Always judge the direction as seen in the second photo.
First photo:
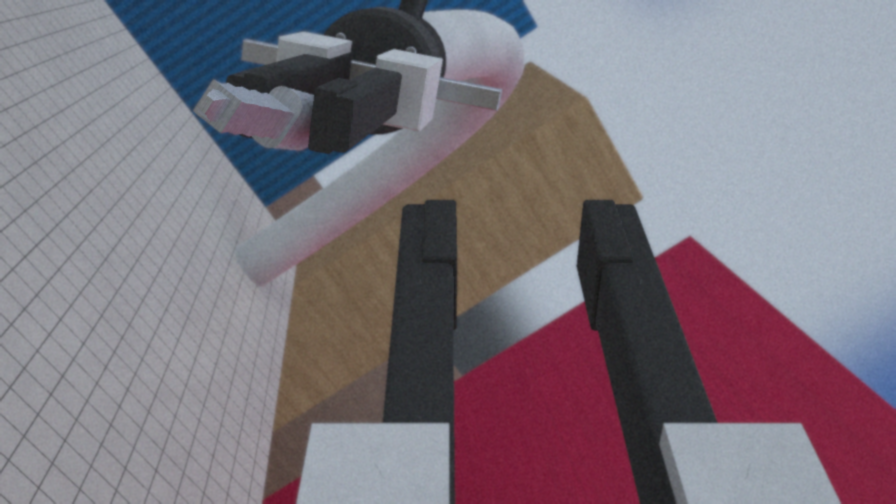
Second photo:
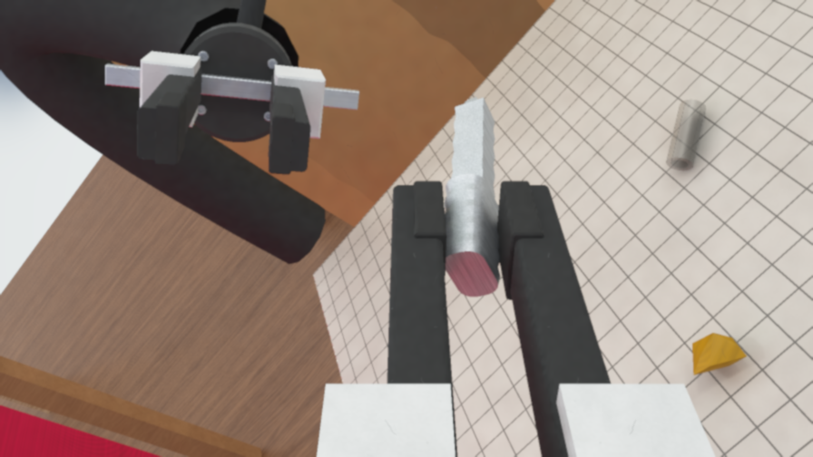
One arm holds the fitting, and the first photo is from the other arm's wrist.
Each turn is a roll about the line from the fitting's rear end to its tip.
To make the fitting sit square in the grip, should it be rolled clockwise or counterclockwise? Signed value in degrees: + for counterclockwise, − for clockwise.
-25.2
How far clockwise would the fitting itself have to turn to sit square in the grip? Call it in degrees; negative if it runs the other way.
25.2
